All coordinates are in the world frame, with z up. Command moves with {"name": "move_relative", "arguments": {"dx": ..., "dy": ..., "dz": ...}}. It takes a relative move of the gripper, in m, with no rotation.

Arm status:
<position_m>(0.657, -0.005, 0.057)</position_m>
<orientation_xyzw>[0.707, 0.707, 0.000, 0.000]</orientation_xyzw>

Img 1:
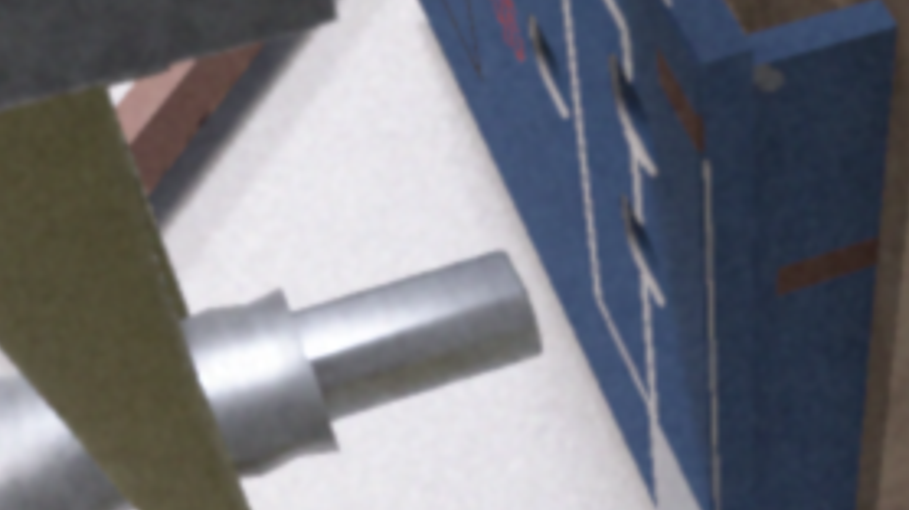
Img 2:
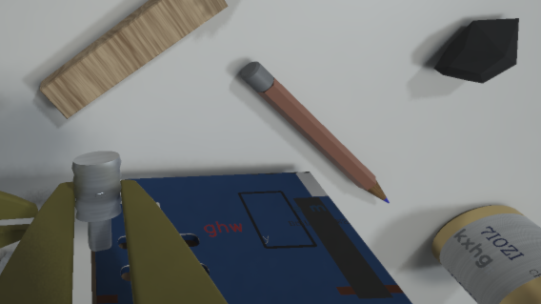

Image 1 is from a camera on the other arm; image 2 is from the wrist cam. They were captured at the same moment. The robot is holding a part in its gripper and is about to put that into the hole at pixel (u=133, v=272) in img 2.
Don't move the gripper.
{"name": "move_relative", "arguments": {"dx": 0.000, "dy": 0.000, "dz": 0.000}}
